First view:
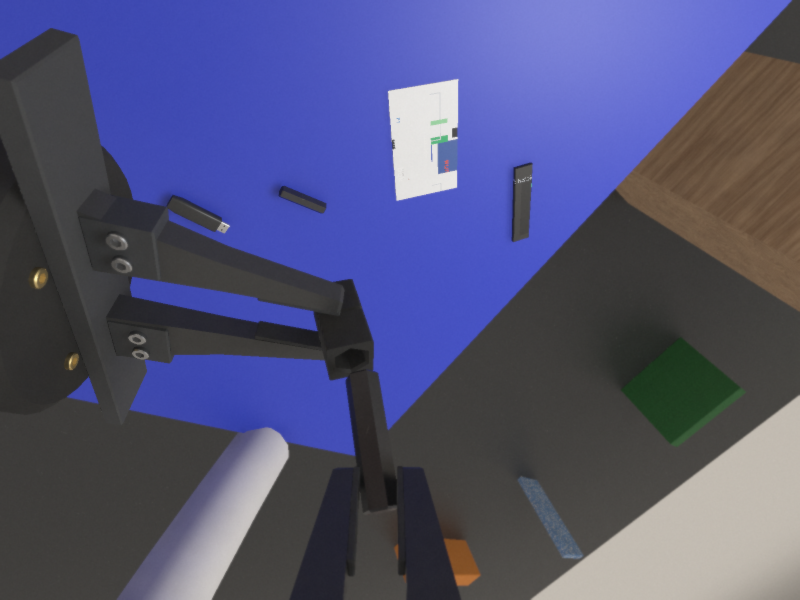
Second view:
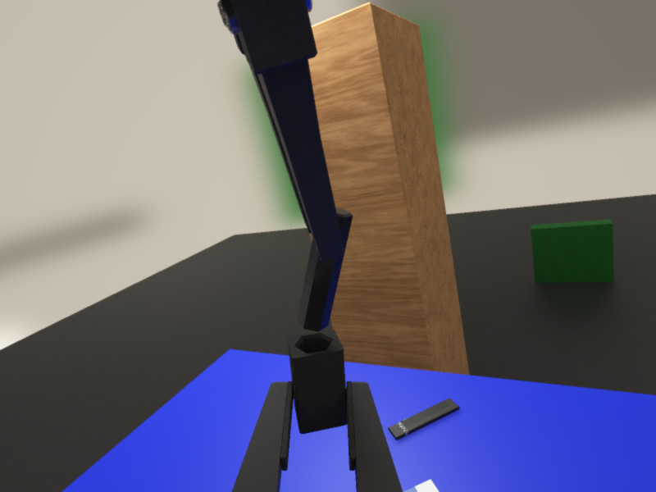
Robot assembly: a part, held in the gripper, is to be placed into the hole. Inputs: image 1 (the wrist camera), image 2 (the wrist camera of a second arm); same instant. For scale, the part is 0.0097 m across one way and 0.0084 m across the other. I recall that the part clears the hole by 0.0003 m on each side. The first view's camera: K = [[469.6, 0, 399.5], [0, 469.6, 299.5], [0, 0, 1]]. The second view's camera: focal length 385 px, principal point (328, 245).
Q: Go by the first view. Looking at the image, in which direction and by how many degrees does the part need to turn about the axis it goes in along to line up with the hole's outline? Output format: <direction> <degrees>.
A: counterclockwise 13.9
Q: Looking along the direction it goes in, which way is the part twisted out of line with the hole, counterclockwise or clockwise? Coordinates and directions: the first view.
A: It's twisted 13.9° clockwise out of line.
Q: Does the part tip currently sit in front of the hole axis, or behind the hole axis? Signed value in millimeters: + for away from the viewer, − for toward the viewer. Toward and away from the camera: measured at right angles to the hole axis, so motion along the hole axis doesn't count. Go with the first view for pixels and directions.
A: 0
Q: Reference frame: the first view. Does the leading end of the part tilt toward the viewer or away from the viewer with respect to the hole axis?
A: toward
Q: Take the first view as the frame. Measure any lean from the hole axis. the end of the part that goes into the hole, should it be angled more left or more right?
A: left
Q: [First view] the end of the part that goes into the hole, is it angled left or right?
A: right
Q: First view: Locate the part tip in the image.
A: (361, 374)
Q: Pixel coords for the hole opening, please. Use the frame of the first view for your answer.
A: (351, 361)
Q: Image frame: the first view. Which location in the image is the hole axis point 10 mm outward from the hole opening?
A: (359, 389)
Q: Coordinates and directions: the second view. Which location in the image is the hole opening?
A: (314, 342)
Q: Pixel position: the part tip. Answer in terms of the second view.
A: (312, 324)
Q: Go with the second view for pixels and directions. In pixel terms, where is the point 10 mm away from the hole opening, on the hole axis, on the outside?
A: (311, 312)
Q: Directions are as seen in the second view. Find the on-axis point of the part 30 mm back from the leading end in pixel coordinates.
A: (331, 230)
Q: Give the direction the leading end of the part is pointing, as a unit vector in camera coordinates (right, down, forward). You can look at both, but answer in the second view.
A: [-0.20, 0.93, 0.31]
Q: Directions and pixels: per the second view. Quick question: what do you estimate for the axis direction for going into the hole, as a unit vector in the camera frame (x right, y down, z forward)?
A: [0.07, 0.96, 0.27]
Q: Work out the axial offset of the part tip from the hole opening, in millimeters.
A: 5 mm
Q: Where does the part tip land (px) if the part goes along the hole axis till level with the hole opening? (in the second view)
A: (313, 339)
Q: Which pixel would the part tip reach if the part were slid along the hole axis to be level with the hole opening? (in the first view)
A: (357, 360)
